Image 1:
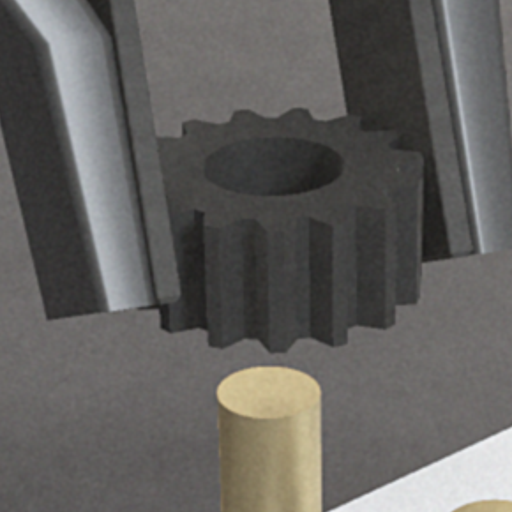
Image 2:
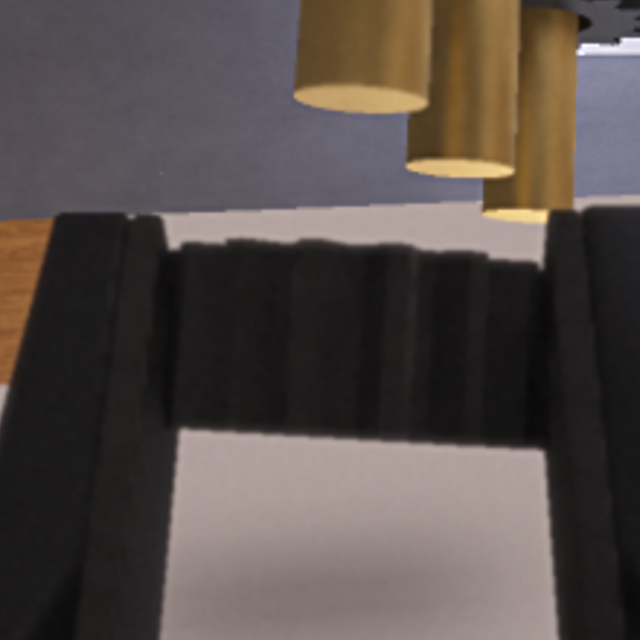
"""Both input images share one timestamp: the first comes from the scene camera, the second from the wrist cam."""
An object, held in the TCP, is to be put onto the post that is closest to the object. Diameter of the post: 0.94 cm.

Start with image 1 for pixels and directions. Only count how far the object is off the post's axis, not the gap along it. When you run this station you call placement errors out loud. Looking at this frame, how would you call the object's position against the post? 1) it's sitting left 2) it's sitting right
2
